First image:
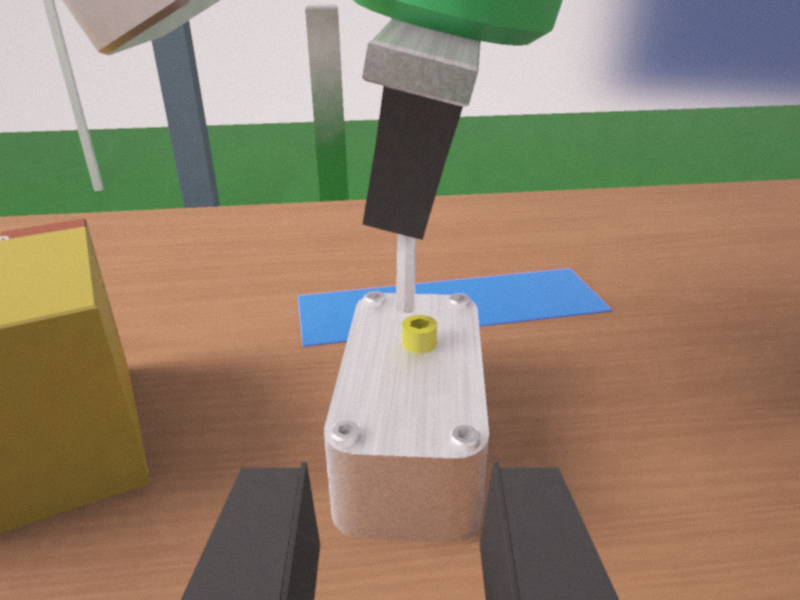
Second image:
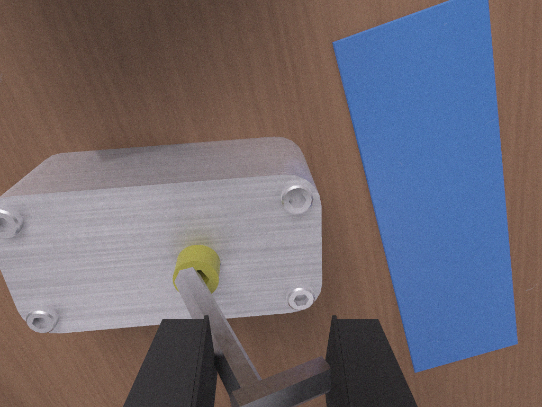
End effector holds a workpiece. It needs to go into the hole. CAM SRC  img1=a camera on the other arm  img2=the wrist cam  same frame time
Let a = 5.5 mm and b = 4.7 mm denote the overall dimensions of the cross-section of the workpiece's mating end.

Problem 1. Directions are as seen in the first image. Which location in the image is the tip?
[405, 311]
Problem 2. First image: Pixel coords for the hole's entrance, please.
[419, 323]
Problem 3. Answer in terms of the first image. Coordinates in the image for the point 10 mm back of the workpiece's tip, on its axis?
[406, 275]
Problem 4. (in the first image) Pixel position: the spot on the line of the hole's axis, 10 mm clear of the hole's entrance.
[419, 292]
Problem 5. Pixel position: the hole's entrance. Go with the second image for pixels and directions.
[195, 280]
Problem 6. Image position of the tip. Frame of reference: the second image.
[186, 277]
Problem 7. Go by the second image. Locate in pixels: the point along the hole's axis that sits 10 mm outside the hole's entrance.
[190, 310]
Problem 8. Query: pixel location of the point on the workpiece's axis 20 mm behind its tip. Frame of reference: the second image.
[220, 339]
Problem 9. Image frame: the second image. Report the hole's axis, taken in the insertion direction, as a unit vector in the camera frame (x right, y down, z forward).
[-0.06, -0.44, 0.90]
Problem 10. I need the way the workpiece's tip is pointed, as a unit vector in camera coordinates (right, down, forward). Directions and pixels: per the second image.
[-0.44, -0.37, 0.82]
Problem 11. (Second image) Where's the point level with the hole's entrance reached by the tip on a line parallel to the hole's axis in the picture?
[189, 265]
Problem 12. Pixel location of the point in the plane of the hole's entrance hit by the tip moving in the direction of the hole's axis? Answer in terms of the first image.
[405, 324]
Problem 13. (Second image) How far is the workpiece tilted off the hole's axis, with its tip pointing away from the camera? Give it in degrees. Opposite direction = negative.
7
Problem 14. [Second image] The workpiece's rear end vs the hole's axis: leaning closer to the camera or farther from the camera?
closer
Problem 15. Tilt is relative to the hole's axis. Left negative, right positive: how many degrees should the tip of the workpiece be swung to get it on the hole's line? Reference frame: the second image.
22°
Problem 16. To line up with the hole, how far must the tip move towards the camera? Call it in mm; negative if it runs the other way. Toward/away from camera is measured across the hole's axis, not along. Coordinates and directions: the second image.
-3.5
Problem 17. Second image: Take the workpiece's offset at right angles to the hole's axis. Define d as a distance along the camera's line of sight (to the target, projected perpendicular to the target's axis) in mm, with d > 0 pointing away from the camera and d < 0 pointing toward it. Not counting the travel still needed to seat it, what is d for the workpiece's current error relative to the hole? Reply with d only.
-3.5
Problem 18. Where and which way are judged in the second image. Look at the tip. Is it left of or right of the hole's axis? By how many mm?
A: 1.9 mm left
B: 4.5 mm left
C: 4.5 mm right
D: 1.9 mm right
A
